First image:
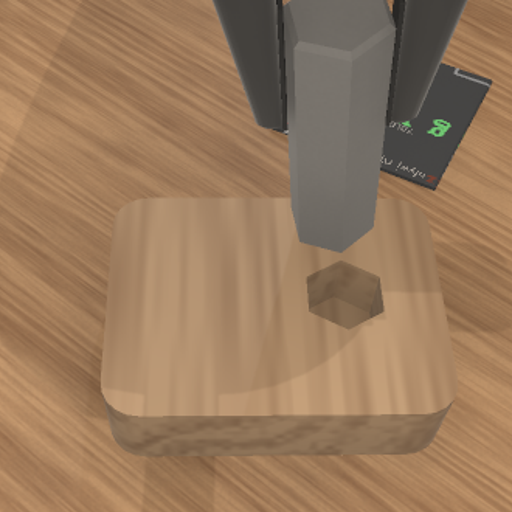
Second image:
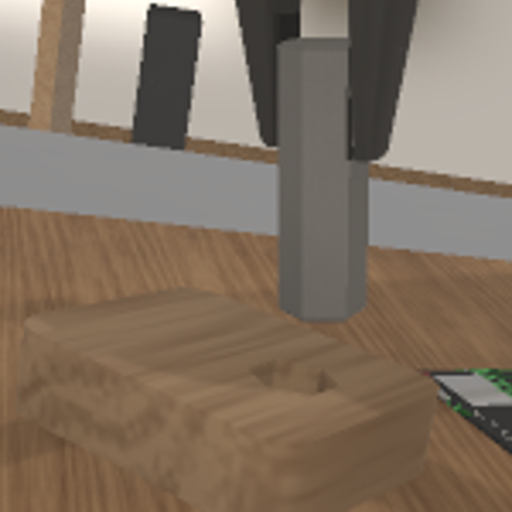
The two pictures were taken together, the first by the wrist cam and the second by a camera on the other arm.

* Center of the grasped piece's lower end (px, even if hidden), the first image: (331, 219)
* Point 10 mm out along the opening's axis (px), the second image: (301, 330)
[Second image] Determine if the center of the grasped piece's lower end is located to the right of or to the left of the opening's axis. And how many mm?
Right, 3 mm
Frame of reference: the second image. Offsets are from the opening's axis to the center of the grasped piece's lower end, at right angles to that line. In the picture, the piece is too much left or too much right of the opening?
Too much right
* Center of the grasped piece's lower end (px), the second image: (322, 310)
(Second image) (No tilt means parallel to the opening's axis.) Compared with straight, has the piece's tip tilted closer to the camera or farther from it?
Farther from the camera.
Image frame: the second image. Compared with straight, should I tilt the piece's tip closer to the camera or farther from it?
Closer to the camera.
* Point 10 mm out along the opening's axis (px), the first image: (351, 265)
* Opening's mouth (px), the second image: (293, 377)
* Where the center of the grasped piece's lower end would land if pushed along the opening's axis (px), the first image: (325, 253)
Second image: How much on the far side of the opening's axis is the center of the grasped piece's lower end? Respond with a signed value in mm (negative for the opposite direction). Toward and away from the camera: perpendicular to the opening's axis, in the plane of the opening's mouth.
+11
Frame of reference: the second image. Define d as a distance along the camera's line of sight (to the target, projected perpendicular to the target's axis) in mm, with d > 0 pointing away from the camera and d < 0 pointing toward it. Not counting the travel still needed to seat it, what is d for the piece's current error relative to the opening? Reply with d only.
11
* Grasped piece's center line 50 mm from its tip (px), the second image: (324, 66)
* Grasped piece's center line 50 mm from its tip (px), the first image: (337, 37)
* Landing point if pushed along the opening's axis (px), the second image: (313, 361)
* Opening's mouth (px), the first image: (344, 294)
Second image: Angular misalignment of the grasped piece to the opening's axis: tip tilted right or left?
Right
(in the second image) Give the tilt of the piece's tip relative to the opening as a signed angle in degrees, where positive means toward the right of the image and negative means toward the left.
+9.2°
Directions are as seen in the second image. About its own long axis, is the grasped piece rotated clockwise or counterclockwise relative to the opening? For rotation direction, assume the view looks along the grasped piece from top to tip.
Counterclockwise
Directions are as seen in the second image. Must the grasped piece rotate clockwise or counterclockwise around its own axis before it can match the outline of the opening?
Clockwise
